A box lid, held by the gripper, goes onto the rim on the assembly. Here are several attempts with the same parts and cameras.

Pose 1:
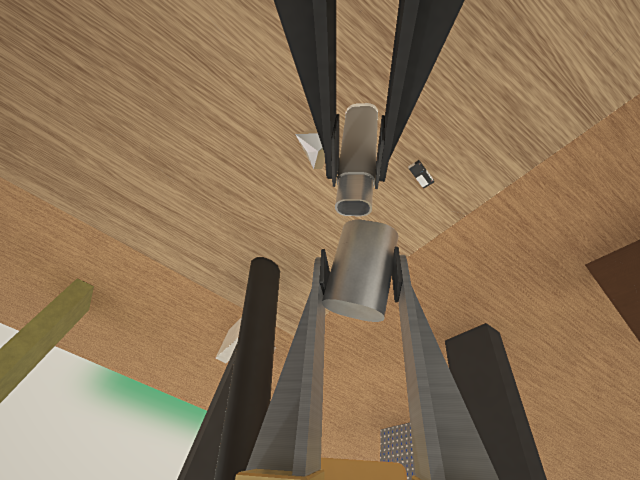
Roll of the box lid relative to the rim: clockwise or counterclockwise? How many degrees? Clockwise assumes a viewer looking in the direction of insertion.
0°
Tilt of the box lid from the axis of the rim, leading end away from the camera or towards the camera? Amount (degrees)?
Towards, 3°
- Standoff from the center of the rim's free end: 13 mm

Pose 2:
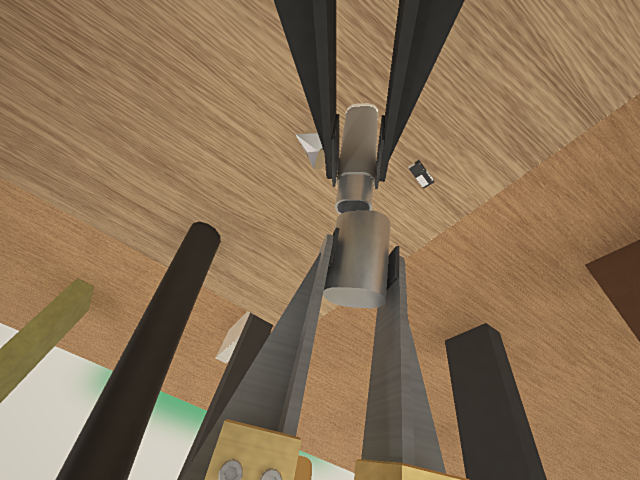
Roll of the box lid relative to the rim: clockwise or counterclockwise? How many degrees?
Counterclockwise, 9°
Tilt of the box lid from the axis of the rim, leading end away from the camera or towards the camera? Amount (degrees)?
0°
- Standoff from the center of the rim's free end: 9 mm
